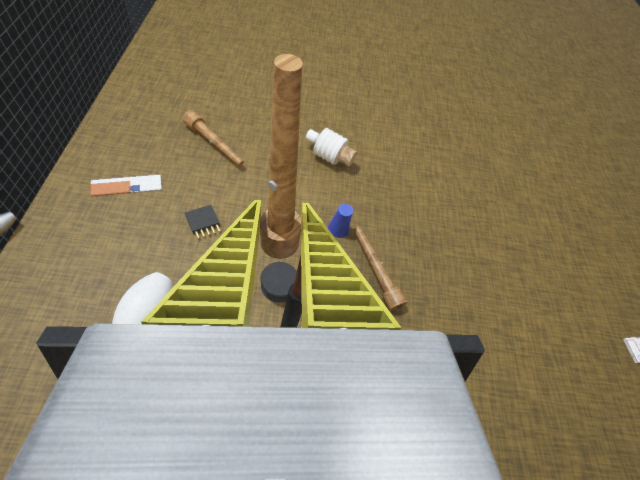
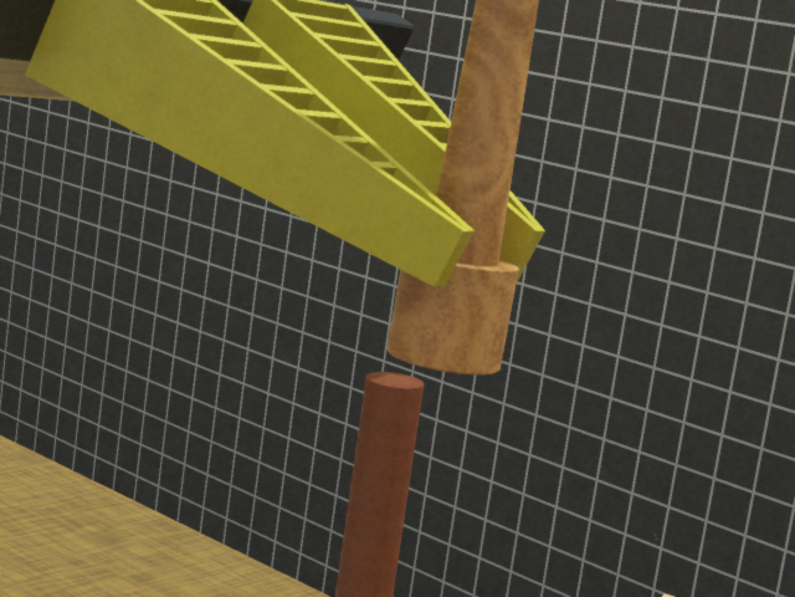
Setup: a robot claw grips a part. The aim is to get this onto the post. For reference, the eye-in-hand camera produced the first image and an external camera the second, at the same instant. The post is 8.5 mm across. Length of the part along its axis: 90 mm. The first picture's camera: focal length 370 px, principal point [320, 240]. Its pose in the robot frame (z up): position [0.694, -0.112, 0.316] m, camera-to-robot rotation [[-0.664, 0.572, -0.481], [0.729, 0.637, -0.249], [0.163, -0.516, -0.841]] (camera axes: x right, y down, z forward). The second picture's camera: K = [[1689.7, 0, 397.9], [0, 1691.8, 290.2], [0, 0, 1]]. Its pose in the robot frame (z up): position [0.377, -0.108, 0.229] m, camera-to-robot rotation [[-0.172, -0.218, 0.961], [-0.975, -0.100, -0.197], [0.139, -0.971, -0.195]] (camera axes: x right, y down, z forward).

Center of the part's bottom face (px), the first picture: [279, 242]
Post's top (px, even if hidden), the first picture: [313, 240]
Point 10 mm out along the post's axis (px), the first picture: [316, 229]
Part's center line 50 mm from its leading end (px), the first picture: [283, 168]
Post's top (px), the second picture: [395, 380]
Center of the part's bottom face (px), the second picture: [443, 360]
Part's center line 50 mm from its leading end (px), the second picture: [501, 37]
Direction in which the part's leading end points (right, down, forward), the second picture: [-0.17, 0.97, 0.16]
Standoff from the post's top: 0.6 mm
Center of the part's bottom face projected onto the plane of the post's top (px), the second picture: [442, 363]
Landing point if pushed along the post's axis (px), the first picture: [279, 242]

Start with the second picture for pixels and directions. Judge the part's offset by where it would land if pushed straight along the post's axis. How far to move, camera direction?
14.6 mm toward the camera.

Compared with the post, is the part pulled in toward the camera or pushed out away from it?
Pushed out

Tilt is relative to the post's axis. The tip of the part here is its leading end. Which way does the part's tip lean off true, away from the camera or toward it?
Toward

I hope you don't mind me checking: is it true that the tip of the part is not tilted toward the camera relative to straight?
No

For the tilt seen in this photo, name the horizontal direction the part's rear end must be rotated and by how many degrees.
Left, 2°

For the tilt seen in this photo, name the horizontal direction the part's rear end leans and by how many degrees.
Right, 2°

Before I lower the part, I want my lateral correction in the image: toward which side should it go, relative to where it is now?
The left.

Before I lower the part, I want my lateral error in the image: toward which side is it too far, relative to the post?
The right.

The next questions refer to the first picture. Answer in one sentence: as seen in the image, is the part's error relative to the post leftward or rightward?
Its error is leftward.

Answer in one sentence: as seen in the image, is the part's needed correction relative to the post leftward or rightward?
Its needed correction is rightward.
